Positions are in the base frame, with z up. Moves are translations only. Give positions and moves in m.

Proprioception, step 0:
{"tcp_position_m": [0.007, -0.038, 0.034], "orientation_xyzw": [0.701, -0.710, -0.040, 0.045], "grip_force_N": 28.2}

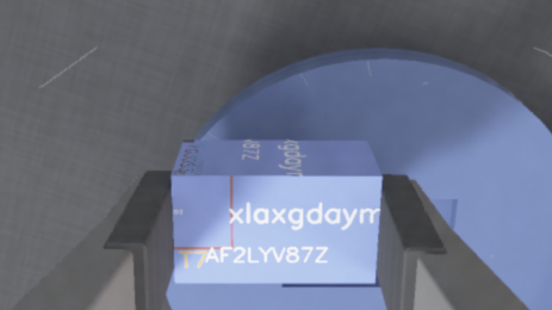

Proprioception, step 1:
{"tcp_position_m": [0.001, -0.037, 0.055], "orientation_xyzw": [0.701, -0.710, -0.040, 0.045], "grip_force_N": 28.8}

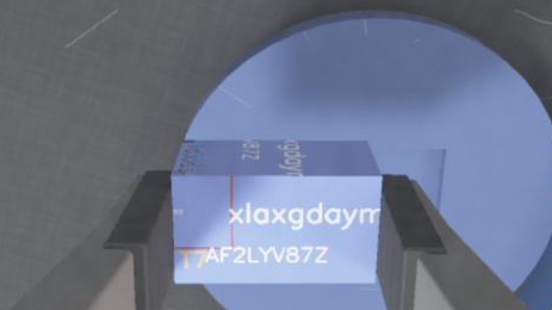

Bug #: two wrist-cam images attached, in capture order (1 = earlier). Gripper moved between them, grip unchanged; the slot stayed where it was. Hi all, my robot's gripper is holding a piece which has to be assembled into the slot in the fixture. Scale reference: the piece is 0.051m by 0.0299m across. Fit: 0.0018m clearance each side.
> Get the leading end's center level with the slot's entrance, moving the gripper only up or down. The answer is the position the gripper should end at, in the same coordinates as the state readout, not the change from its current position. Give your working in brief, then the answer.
Now at [0.001, -0.037, 0.055]
Move by [0.000, 0.000, -0.033]
x: 0.001 + 0.000 = 0.001
y: -0.037 + 0.000 = -0.037
z: 0.055 - 0.033 = 0.022
Final answer: [0.001, -0.037, 0.022]
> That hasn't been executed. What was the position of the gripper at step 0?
[0.007, -0.038, 0.034]
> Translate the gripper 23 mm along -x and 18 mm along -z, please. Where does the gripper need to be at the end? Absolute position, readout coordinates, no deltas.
[-0.022, -0.037, 0.037]
